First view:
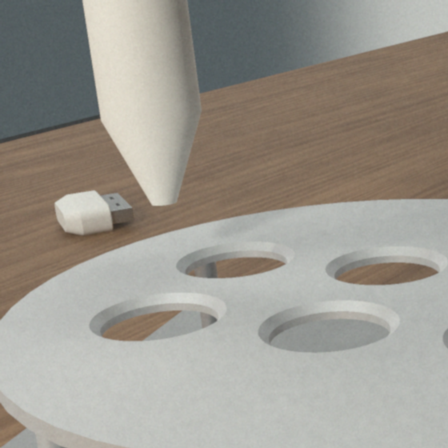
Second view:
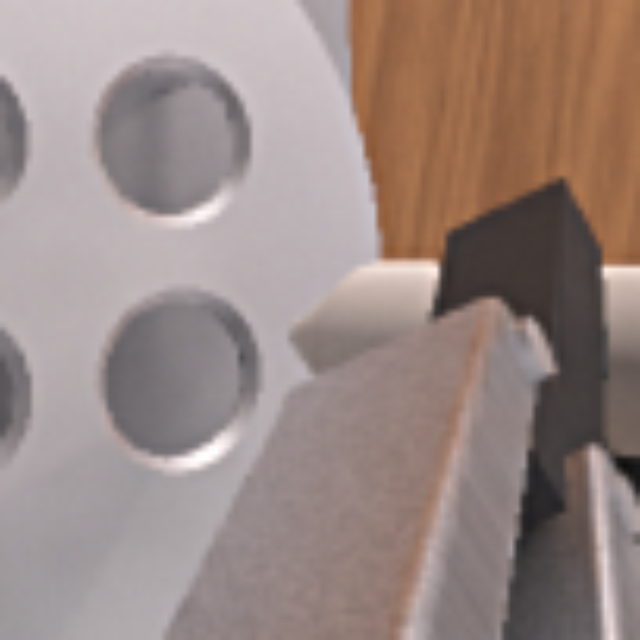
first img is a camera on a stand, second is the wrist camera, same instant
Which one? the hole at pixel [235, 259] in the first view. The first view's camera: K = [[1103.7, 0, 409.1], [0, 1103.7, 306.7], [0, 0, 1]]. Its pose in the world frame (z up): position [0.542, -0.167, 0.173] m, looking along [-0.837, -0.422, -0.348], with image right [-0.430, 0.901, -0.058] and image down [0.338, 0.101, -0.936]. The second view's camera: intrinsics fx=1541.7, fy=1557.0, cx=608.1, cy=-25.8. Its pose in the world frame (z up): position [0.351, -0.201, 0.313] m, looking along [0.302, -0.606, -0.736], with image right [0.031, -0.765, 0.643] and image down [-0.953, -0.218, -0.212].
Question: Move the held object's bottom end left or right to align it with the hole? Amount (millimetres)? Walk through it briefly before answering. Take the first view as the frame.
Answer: Tip at [164, 203], hole at [235, 259]
Gap along the axis ≈ 12.9 mm
Pushed straight in, it lands at [172, 263]
Its miss has a component of 63.1 px left
Scale that way ≈ 4.88 px/mm
Offset = 63.1 / 4.88 = 12.9 mm
Final answer: Right, 12.9 mm
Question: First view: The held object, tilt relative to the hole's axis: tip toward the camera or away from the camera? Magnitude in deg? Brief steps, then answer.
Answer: If it were straight, the held object would be seen about 76° from end-on
It's seen about 82° from end-on
Its back end leans 82 - 76 = 6° away from the camera, so its tip points toward the camera
Final answer: Toward, 6°
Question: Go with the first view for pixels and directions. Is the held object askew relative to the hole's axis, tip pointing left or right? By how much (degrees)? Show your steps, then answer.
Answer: Tip at [164, 203]
30 mm back along its center line: [142, 53]
If it were straight, that would be at [143, 54]
The difference has a component of 0.9 px left
At about 5.22 px/mm, that's 0.9 / 5.22 = 0.2 mm
Its back end leans asin(0.2 / 30) = 0° that way
Final answer: 0°
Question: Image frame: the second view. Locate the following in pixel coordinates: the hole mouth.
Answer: [181, 378]
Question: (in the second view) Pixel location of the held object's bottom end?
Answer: [304, 335]
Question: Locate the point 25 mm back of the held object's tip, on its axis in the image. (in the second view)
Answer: [412, 343]
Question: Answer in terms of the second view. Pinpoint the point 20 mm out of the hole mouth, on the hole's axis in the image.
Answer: [248, 374]
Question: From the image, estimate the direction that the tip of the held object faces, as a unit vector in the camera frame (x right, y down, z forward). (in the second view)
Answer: [-0.69, 0.12, 0.72]
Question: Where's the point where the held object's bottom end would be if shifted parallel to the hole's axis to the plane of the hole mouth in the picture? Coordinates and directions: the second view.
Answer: [260, 339]
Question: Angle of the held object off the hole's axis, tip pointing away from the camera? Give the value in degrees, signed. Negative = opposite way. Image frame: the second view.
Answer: -3
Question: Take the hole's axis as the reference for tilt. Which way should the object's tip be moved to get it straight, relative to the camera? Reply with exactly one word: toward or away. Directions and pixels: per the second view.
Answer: away
